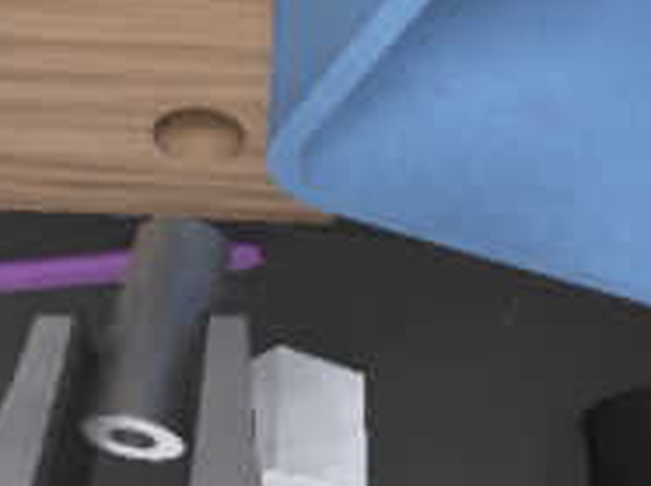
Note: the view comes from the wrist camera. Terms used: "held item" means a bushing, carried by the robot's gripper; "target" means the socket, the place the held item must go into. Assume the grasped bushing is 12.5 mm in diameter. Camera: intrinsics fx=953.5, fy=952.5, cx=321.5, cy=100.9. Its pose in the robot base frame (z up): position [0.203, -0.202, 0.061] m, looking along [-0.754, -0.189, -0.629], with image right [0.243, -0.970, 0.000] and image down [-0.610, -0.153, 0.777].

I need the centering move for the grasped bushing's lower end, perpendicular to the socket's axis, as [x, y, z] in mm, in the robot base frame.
[-5.9, -0.9, 0.0]

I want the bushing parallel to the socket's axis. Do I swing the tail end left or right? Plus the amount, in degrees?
8 degrees right

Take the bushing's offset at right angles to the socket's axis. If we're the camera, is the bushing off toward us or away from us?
toward us

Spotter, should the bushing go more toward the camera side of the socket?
No

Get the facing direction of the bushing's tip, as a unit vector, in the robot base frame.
[0.00, -0.14, -0.99]

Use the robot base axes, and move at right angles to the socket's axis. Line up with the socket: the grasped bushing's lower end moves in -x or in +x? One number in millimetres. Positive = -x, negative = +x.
5.9

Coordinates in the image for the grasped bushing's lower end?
[185, 243]

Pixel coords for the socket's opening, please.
[199, 136]

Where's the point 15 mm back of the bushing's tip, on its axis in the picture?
[156, 349]

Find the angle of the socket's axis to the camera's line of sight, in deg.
53

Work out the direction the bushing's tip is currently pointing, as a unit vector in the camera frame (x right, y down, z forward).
[0.14, -0.75, 0.65]

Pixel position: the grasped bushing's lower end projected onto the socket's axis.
[186, 266]

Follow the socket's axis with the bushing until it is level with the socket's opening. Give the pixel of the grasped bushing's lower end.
[198, 112]
